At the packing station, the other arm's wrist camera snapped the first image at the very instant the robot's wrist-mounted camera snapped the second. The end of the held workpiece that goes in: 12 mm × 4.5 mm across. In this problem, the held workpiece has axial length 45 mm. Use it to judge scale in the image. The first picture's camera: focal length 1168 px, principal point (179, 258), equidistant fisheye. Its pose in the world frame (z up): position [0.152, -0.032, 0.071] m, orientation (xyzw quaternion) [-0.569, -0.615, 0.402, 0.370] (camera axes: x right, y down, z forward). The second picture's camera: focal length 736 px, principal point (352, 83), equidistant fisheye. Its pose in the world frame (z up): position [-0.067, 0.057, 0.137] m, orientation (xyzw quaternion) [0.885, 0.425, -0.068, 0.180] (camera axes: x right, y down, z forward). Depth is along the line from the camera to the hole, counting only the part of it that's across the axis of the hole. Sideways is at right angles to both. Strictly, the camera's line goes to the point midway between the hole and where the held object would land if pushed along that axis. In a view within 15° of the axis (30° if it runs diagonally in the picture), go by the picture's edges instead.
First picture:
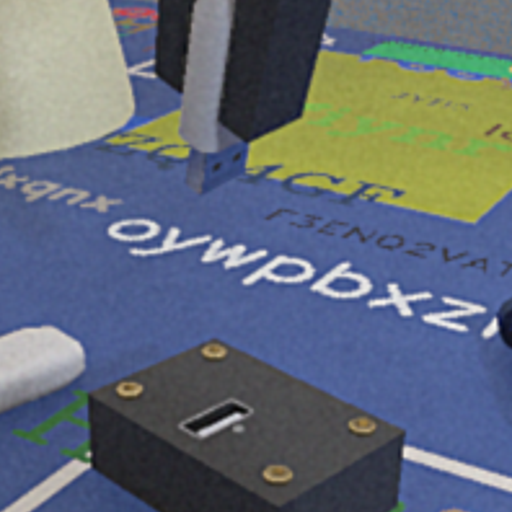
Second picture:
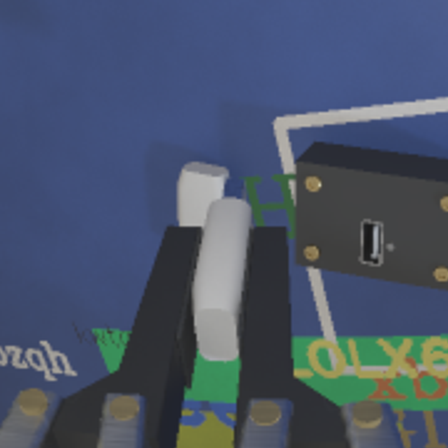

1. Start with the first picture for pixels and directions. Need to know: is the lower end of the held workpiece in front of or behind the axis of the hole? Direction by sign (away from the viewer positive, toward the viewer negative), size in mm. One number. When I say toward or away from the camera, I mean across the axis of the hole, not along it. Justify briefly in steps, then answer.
The first picture: tip at (215, 178), hole at (216, 418)
The second picture: tip at (236, 199), hole at (371, 243)
Let g be the gap along the axis, d the offset away from the first picture's camera, and s the offset to the right in the first picture
s ≈ -0.8 mm
In the first picture it looks 45.6 mm out along the axis: 0.85 g + 0.52 d = 45.6
In the second picture it looks -32.3 mm across the axis (right is positive): -0.93 d + 0.37 s = -32.3
Solving: g = 32.6 mm, d = 34.4 mm
Answer: 34.4
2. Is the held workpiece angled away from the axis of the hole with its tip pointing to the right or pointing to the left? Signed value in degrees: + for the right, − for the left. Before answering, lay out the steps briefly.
Tip at (215, 178)
10 mm back along its center line: (221, 137)
If it were straight, that would be at (215, 128)
The difference has a component of 6.0 px to the right
At about 5.35 px/mm, that's 6.0 / 5.35 = 1.1 mm
Its rear end leans asin(1.1 / 10) = 6° that way, so its tip points to the left
Answer: -6
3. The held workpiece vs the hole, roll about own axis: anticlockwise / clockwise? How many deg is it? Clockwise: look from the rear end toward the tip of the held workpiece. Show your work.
Across its tip, its midline runs from (207, 172) to (223, 185)
Matched to the hole, that would run from (207, 172) to (223, 185)
So it's rolled about 0°
Answer: 0°
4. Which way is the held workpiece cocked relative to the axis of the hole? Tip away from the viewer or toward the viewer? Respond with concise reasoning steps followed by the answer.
If it were straight, the held workpiece would be seen about 70° from end-on
It's seen about 51° from end-on
Its rear end leans 70 - 51 = 19° toward the viewer, so its tip points away from the viewer
Answer: away
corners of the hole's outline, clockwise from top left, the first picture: (180, 425), (231, 400), (251, 411), (200, 437)
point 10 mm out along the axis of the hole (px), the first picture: (217, 369)
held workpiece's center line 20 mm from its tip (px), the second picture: (228, 252)
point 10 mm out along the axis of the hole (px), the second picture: (362, 260)
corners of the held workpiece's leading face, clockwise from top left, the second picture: (225, 177), (244, 177), (247, 219), (229, 219)
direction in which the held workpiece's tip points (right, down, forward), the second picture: [-0.05, -0.43, 0.90]
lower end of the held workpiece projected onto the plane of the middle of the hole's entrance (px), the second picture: (285, 151)
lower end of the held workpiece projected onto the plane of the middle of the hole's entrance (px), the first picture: (213, 329)
